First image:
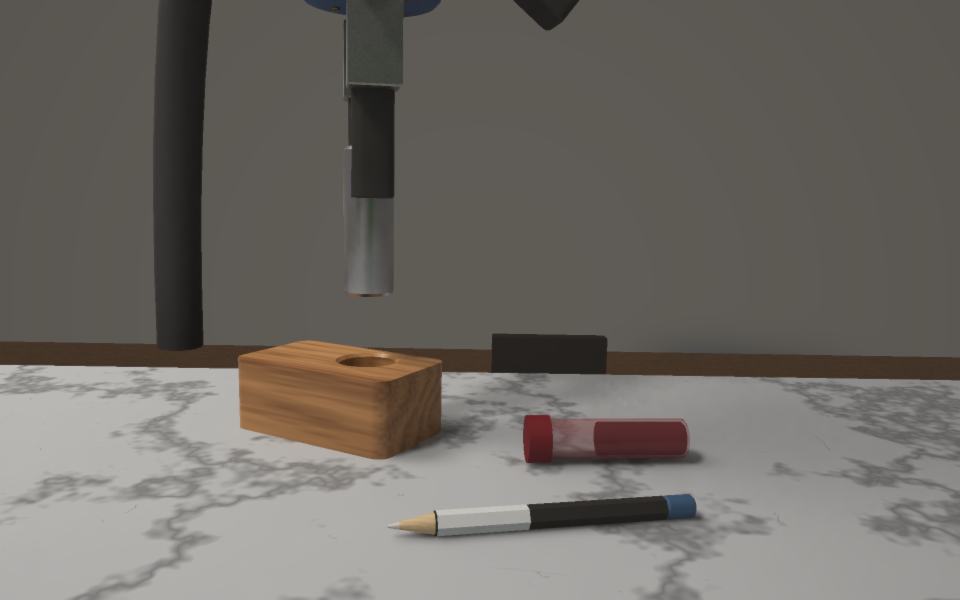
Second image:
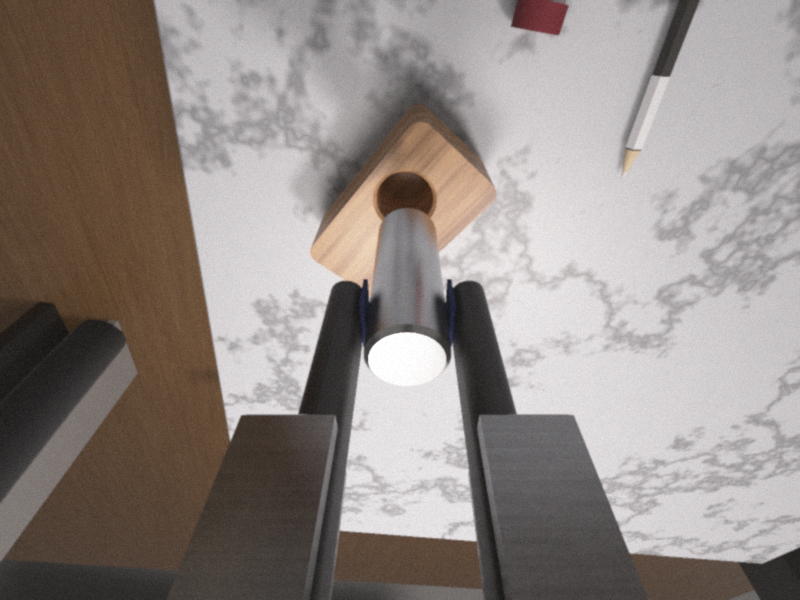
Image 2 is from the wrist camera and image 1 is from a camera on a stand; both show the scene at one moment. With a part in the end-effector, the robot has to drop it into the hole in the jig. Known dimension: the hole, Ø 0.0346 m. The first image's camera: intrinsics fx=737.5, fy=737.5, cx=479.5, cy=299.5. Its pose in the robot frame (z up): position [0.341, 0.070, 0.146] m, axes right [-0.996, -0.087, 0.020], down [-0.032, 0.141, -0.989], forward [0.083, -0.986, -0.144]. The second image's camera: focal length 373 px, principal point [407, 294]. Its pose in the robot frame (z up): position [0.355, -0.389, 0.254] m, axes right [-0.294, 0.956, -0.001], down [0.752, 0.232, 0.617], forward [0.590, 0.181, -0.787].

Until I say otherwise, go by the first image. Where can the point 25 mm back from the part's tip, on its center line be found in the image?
[369, 252]

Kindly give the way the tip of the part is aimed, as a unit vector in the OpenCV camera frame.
[-0.02, 0.99, 0.14]

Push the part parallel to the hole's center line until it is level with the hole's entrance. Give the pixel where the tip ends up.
[369, 360]

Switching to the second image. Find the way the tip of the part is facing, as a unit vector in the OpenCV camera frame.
[0.00, -0.62, 0.79]

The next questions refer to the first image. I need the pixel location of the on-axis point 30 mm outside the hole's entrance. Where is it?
[367, 311]

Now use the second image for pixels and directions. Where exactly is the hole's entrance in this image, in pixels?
[404, 201]

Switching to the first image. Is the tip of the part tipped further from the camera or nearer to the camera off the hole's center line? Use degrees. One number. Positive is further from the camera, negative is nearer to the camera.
0

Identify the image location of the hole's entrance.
[367, 359]

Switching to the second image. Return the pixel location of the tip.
[407, 233]

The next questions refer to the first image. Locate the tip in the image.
[369, 293]

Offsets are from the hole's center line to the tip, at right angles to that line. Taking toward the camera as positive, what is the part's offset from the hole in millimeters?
1.5 mm

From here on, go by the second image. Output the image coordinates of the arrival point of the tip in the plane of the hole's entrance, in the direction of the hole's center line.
[407, 199]
